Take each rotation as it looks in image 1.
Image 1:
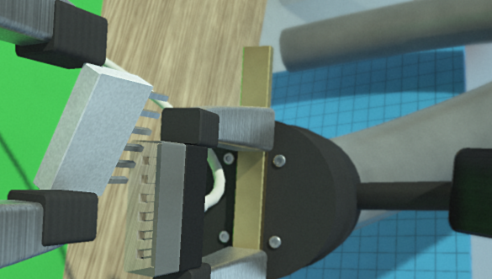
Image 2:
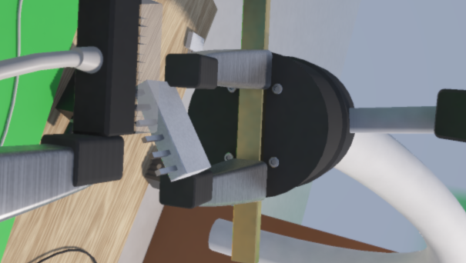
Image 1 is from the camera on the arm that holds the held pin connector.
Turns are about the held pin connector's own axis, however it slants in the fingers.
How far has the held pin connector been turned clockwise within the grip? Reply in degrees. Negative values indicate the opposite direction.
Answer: +29
